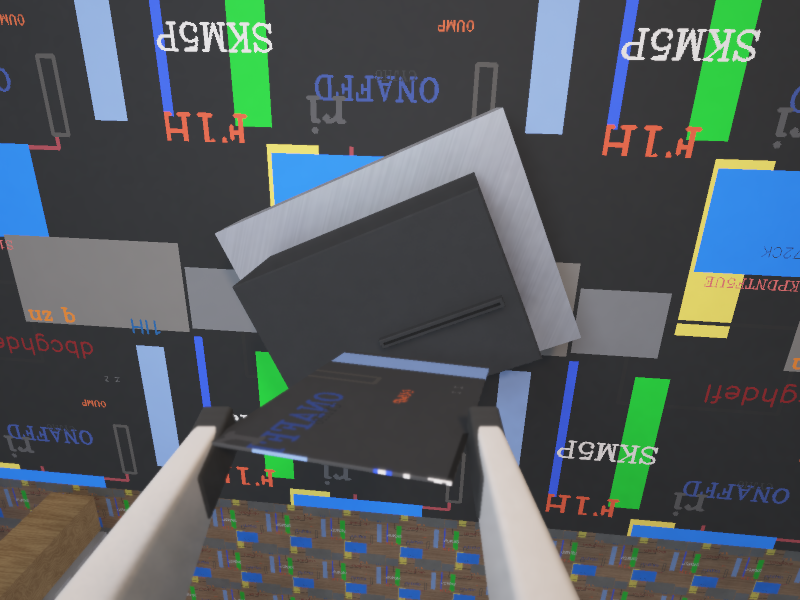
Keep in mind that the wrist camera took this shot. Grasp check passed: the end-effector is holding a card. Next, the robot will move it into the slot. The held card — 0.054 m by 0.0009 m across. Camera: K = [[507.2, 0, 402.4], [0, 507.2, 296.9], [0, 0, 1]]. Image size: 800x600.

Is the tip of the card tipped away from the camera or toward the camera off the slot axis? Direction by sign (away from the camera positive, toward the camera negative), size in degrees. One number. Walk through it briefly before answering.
Tip at (415, 359)
50 mm back along its center line: (374, 404)
If it were straight, that would be at (402, 443)
The difference has a component of 31.0 px toward the camera
At about 3.06 px/mm, that's 31.0 / 3.06 = 10.1 mm
Its rear end leans asin(10.1 / 50) = 12° that way, so its tip points away from the camera
Answer: 12

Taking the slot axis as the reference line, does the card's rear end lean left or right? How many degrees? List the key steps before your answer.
Tip at (415, 359)
50 mm back along its center line: (374, 404)
If it were straight, that would be at (402, 443)
The difference has a component of 31.4 px left
At about 3.62 px/mm, that's 31.4 / 3.62 = 8.7 mm
Its rear end leans asin(8.7 / 50) = 10° that way, so its tip points right
Answer: left, 10 degrees

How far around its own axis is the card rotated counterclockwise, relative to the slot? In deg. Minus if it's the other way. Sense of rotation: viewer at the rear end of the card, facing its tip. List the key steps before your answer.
Across its tip, its midline runs from (350, 351) to (485, 366)
Matched to the slot, that would run from (354, 378) to (481, 338)
So it's rolled about 23° clockwise
Answer: -23

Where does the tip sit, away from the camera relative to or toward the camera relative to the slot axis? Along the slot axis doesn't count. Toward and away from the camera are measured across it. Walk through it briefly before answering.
Tip at (415, 359), slot at (440, 324)
Gap along the axis ≈ 36.2 mm
Pushed straight in, it lands at (421, 320)
Its miss has a component of 1.9 px toward the camera
Scale that way ≈ 2.11 px/mm
Offset = 1.9 / 2.11 = 0.9 mm
Answer: toward

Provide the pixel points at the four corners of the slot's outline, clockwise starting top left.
(385, 342), (497, 303), (498, 305), (386, 344)

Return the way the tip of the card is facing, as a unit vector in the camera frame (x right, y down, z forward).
[0.25, -0.13, 0.96]

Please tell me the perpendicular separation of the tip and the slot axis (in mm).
8.3 mm
